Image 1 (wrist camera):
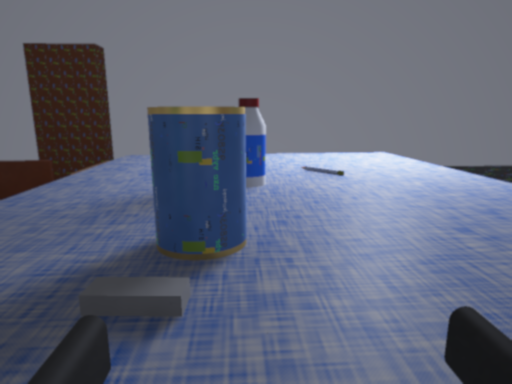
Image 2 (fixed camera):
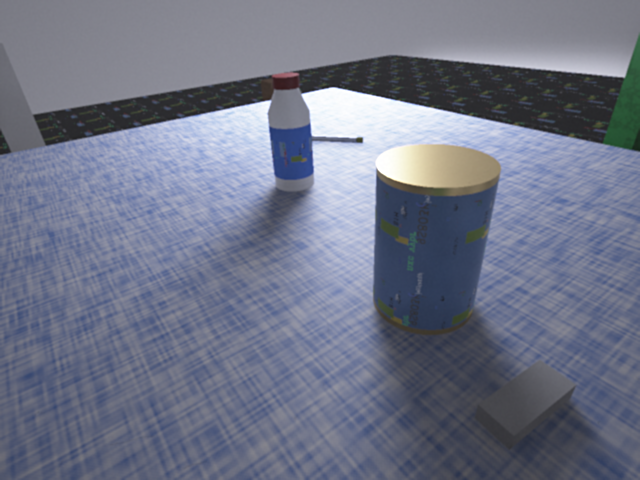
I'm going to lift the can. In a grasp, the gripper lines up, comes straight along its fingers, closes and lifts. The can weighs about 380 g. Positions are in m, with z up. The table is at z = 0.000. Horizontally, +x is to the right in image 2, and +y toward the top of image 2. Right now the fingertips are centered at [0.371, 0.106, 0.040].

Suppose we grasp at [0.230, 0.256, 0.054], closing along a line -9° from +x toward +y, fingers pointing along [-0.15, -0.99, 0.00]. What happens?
It slips out as the fingers close.
